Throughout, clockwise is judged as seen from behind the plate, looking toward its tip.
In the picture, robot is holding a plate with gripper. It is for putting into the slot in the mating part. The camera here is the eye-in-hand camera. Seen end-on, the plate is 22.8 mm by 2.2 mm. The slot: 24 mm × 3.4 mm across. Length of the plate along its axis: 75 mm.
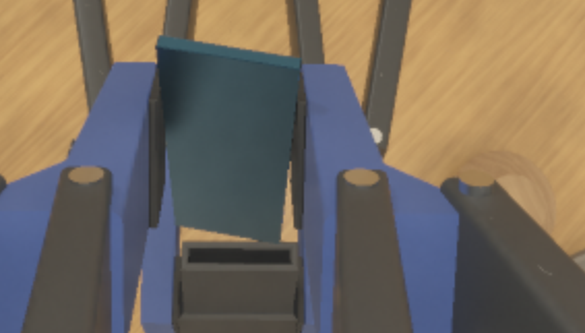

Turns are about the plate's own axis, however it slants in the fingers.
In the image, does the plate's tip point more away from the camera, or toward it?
away

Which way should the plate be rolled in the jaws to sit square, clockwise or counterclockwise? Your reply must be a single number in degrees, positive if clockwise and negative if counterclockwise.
-9.8

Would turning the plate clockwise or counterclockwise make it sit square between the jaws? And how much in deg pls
counterclockwise, 9.8°
